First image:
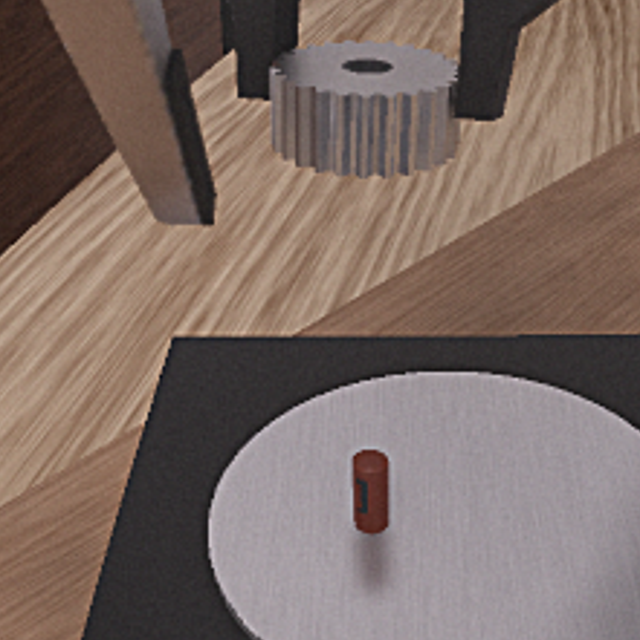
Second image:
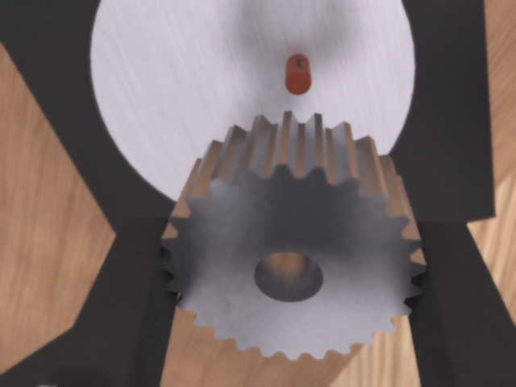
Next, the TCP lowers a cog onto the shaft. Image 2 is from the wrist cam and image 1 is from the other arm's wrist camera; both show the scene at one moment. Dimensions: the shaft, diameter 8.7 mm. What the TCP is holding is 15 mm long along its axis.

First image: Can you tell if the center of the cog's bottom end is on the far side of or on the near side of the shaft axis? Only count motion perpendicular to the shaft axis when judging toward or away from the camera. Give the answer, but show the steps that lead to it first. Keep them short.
The first image: leading end at (365, 142), shaft at (369, 458)
The second image: leading end at (292, 212), shaft at (298, 83)
Let g be the gap along the axis, d the offset away from the first image's camera, and s the offset to the right in the first image
s ≈ 0.6 mm
In the first image it looks 59.4 mm out along the axis: 0.77 g + 0.64 d = 59.4
In the second image it looks 20.5 mm out along the axis: 0.3 g + 0.92 d + 0.25 s = 20.5
Solving: g = 80.6 mm, d = -4.2 mm
Answer: near side
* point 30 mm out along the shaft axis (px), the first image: (367, 352)
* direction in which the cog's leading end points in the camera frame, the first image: [-0.05, 0.88, 0.47]
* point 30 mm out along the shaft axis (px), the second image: (299, 117)
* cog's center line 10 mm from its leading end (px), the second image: (289, 253)
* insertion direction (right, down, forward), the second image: [0.07, -0.52, 0.85]
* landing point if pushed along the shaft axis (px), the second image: (292, 72)
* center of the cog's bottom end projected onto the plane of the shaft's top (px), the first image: (372, 469)
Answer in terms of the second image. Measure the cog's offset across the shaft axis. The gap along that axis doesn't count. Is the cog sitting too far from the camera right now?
No
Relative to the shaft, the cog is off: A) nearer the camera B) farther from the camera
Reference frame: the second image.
A
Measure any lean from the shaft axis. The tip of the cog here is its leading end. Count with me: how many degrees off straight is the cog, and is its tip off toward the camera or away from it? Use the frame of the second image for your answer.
2 degrees, toward the camera.
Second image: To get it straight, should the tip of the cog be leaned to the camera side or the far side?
Lean it 2° to the far side.
